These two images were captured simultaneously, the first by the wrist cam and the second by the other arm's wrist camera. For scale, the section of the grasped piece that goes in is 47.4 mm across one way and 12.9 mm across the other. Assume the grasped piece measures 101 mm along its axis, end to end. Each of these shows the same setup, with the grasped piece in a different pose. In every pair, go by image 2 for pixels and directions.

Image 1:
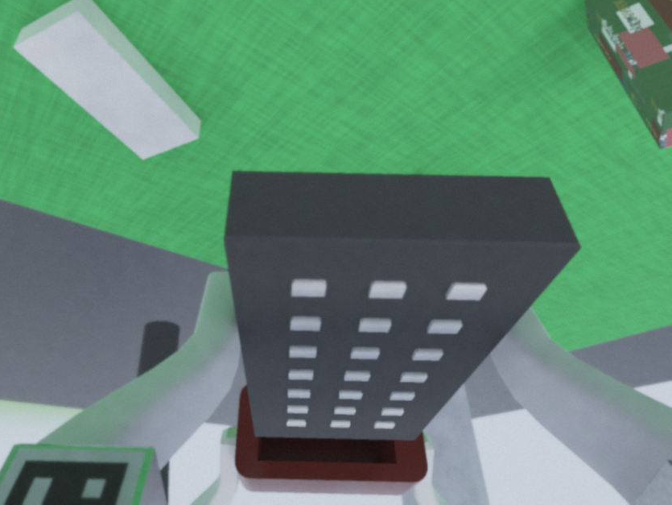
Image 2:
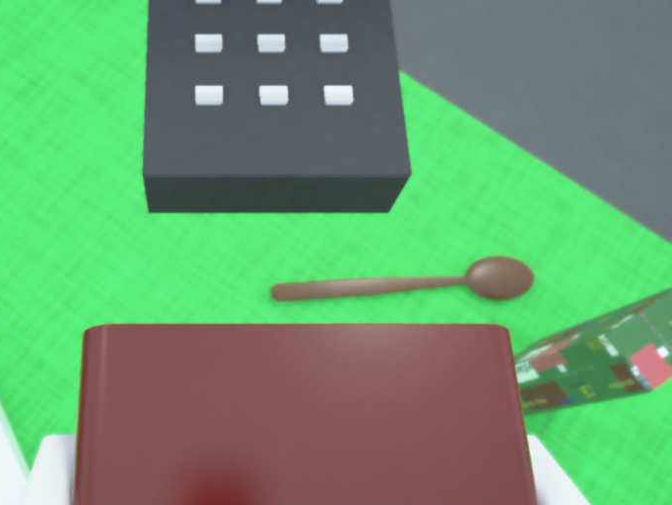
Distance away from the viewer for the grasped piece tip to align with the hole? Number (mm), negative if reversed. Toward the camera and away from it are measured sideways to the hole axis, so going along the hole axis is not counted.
0.0

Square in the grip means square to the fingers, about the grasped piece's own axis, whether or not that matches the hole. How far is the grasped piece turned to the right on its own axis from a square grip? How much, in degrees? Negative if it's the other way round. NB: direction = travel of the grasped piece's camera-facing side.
0

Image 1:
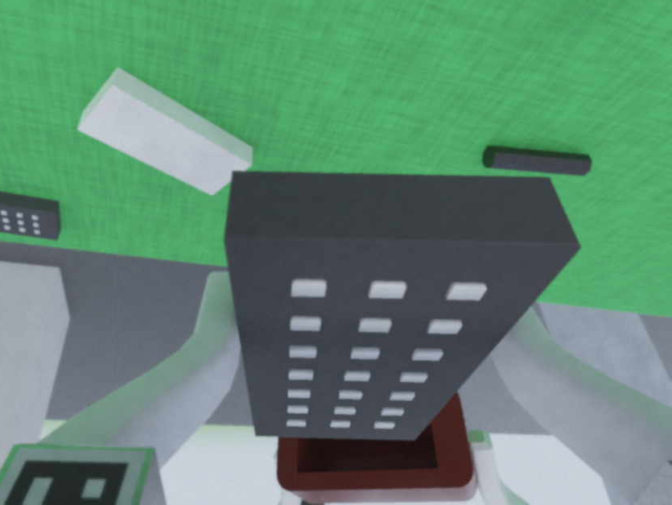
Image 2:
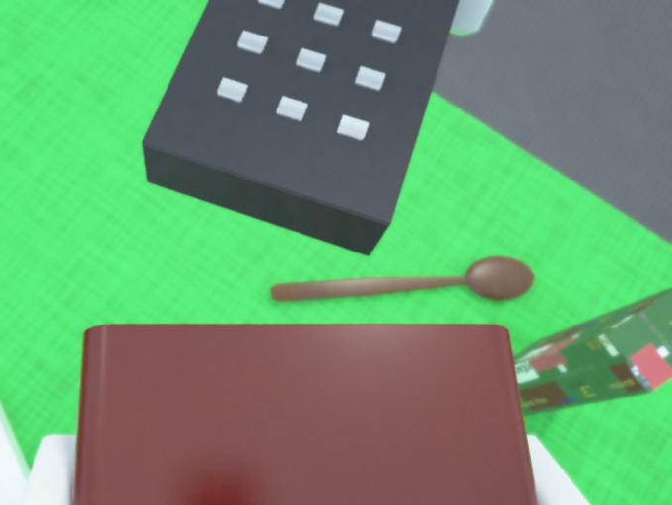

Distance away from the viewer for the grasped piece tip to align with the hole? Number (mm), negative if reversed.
-2.2

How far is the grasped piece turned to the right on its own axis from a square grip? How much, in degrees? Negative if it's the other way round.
0

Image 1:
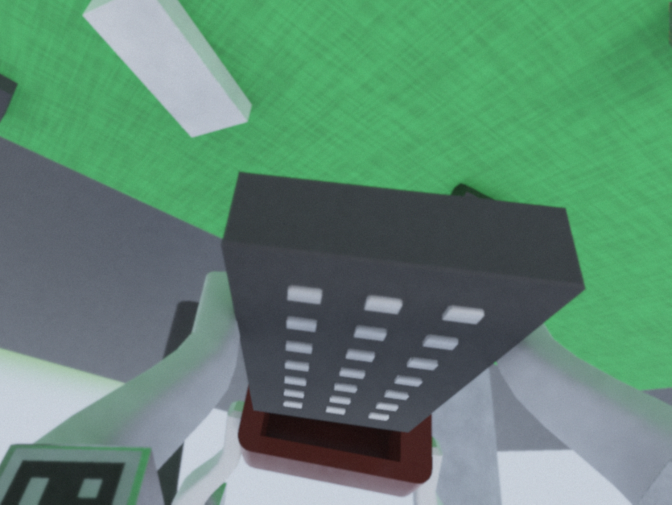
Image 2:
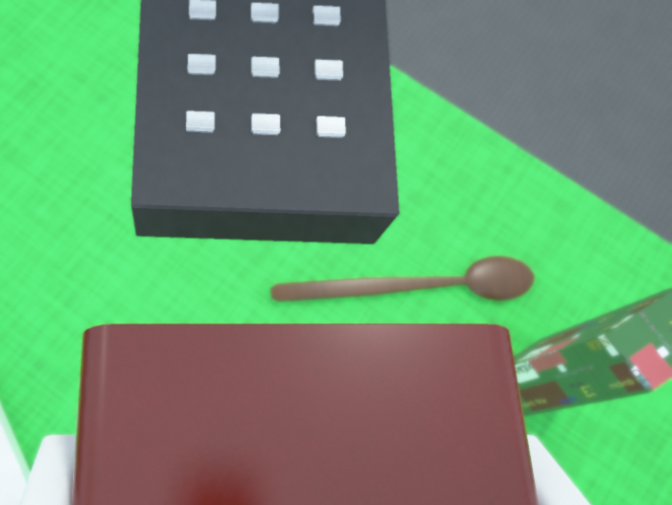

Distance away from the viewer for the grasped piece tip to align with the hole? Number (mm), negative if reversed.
-1.4

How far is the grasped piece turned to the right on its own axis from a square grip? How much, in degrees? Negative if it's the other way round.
-6

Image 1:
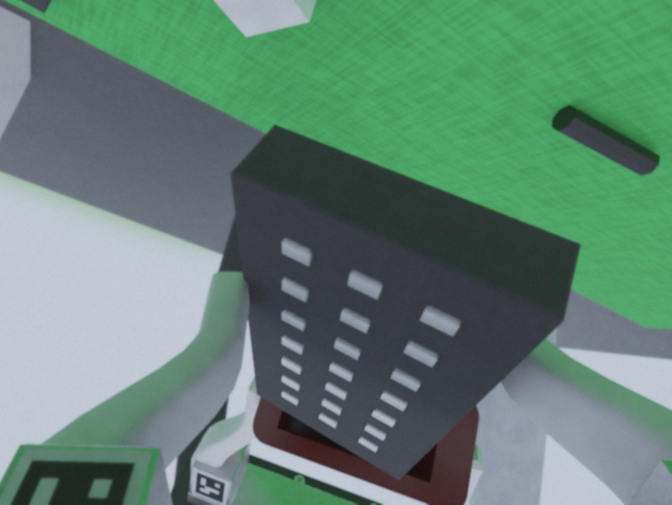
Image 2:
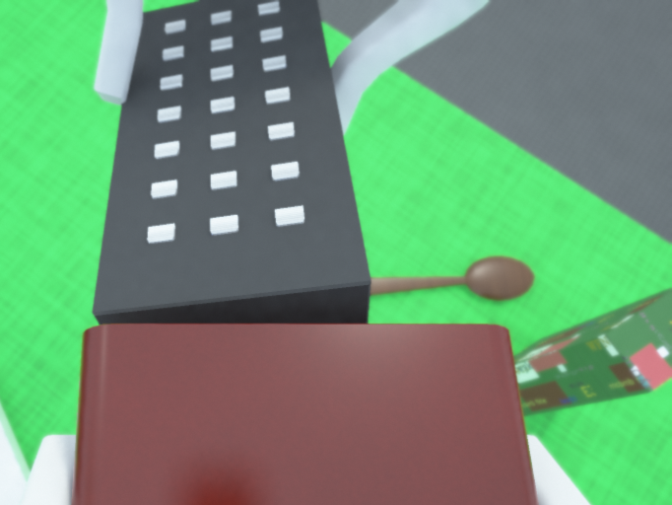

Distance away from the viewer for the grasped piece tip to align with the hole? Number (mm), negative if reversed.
-1.1

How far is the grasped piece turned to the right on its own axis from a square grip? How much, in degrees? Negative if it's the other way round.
-29
